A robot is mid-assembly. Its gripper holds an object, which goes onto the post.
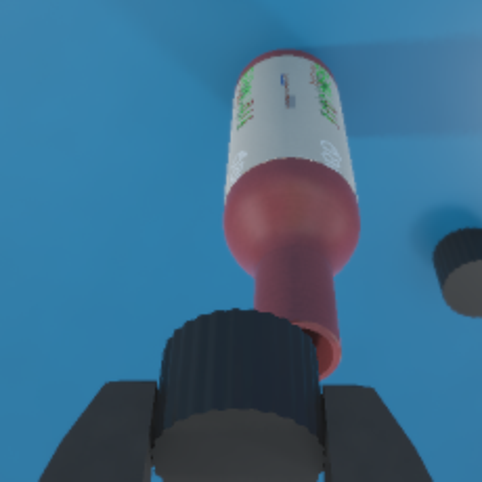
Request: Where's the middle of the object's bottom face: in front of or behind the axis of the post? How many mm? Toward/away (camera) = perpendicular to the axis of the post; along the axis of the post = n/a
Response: 12.3 mm in front

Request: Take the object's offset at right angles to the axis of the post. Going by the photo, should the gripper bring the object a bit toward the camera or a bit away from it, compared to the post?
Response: A bit away from the camera, 12.3 mm.

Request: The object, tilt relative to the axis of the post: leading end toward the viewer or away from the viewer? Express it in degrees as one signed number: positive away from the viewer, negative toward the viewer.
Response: -6

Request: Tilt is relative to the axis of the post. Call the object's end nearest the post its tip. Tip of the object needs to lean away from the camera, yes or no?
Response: Yes

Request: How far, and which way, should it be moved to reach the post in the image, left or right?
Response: 8.1 mm right

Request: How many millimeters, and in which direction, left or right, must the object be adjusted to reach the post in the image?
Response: 8.1 mm, right

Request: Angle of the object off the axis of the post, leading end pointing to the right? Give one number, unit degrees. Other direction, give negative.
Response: -1

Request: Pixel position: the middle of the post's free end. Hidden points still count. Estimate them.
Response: (296, 354)

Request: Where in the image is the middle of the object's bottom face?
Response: (240, 359)

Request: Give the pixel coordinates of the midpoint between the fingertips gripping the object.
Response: (239, 395)

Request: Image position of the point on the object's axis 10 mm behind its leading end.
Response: (238, 438)

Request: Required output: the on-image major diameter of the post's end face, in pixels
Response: 89

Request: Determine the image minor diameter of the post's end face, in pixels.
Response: 65

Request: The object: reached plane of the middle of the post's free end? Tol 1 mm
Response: No

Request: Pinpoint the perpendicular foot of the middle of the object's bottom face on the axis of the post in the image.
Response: (299, 425)

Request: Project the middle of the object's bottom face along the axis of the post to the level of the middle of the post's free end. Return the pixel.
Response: (243, 293)
